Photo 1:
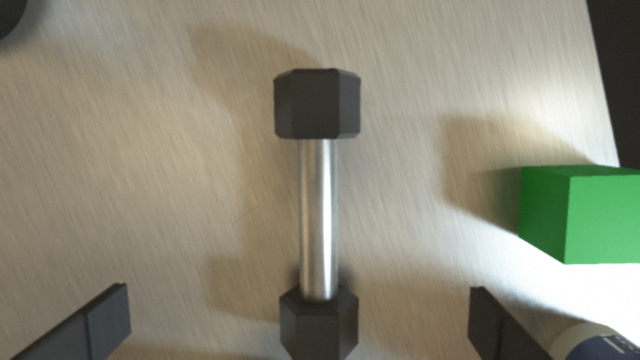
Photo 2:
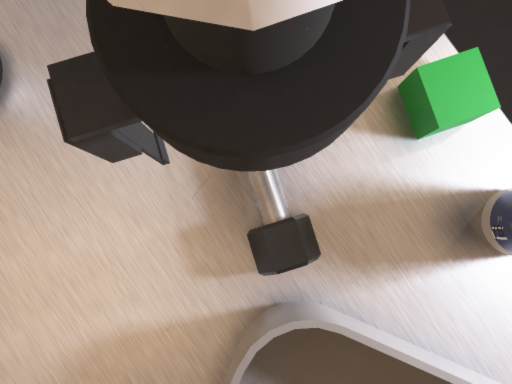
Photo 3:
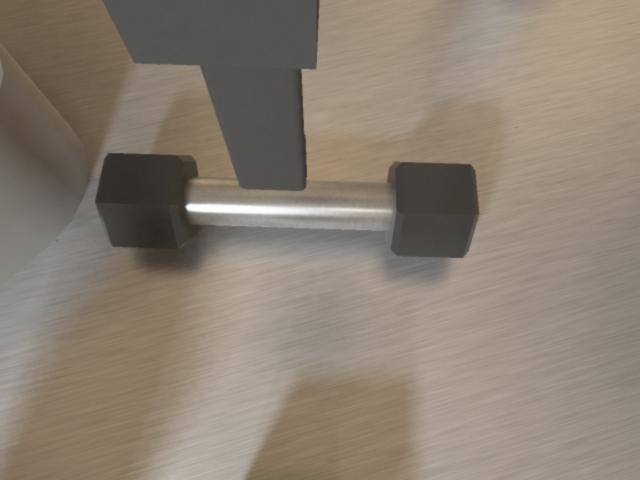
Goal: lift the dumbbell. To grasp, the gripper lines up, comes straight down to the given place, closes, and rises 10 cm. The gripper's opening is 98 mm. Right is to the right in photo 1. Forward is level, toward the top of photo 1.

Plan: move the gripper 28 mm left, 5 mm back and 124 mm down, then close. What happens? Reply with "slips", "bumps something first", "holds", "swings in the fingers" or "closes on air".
holds
